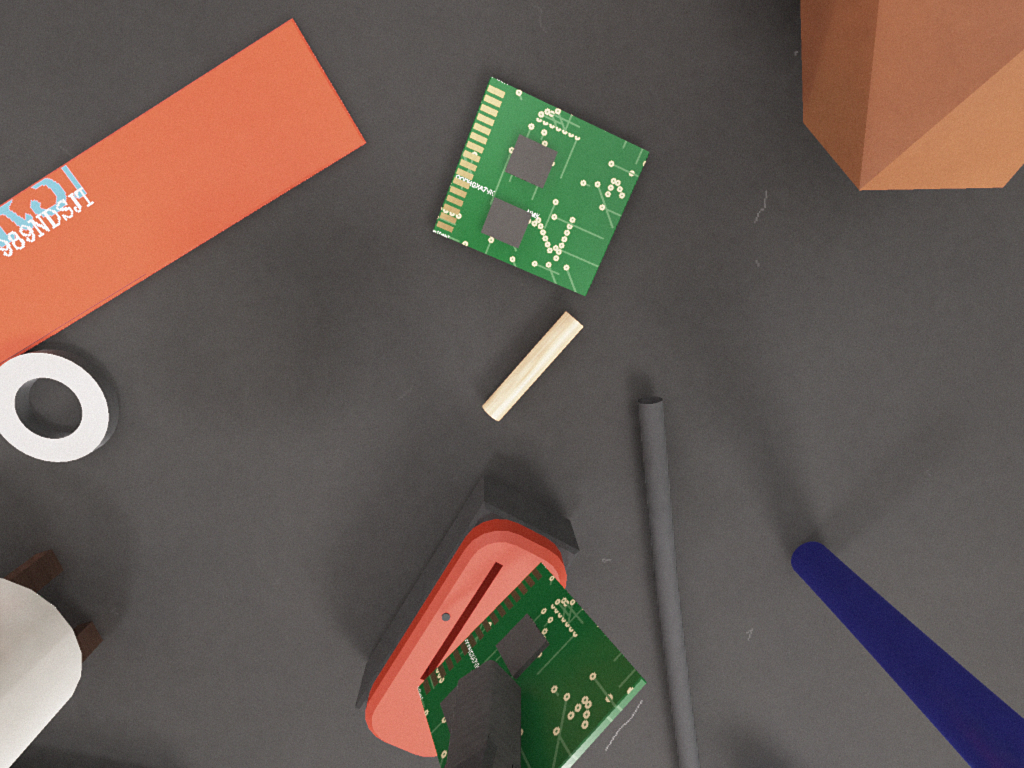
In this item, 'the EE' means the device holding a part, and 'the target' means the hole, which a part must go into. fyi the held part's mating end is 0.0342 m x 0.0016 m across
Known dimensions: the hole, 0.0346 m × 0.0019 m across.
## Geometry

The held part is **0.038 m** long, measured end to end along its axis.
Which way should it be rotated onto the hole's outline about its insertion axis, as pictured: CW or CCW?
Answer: CCW
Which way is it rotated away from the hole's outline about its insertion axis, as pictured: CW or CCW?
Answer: CW
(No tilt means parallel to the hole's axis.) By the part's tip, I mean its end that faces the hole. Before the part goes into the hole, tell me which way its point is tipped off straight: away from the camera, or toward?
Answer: Away
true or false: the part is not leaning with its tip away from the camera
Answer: false
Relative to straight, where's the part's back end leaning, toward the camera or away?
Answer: It's leaning toward the camera.
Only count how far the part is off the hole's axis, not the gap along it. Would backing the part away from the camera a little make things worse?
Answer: No
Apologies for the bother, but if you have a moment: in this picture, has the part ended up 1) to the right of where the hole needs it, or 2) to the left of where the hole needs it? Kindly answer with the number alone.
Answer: 1
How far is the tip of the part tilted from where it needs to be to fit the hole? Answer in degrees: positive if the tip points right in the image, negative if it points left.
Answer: -17°
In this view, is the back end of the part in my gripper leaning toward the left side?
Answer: No
